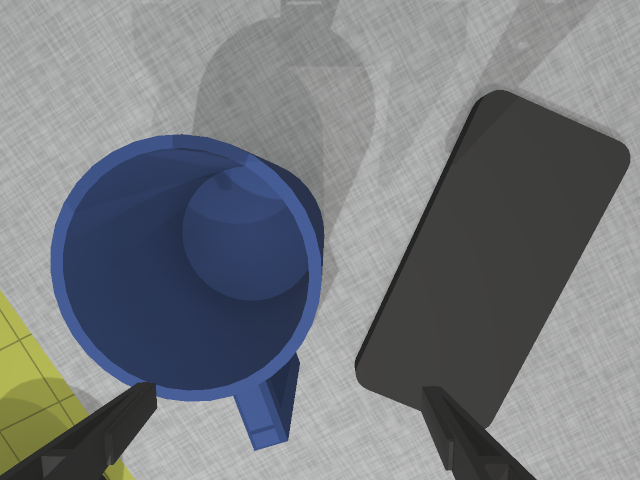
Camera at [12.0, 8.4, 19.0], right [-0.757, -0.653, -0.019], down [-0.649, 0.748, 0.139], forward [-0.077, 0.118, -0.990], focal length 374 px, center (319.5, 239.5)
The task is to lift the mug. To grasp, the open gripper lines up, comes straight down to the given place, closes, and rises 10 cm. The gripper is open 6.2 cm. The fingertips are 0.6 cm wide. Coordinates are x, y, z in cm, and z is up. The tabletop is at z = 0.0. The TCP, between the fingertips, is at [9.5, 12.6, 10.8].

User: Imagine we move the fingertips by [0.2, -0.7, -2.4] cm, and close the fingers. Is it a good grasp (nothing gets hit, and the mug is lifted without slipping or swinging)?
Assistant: Yes
